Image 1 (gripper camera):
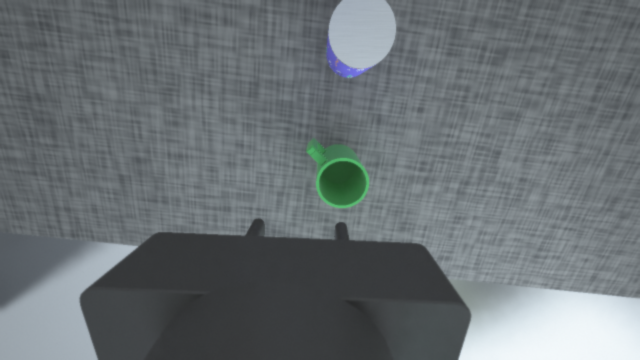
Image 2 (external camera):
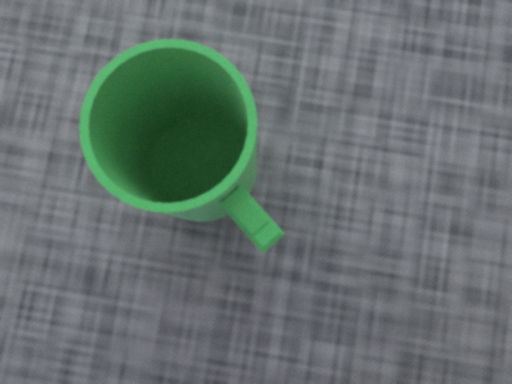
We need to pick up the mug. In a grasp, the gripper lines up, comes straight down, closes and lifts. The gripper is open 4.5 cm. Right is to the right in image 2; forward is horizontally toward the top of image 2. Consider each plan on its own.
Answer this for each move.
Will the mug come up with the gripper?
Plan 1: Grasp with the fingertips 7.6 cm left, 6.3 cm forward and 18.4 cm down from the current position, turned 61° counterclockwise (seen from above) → No.
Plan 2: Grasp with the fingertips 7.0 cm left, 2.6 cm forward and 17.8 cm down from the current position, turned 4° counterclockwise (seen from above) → Yes.
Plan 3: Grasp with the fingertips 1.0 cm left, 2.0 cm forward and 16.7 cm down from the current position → Yes.
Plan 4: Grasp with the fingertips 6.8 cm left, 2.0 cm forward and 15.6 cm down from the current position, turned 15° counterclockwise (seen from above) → No.
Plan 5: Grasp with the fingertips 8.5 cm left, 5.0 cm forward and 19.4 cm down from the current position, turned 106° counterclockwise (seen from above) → No.
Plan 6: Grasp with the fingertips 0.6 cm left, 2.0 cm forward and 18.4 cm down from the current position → Yes.
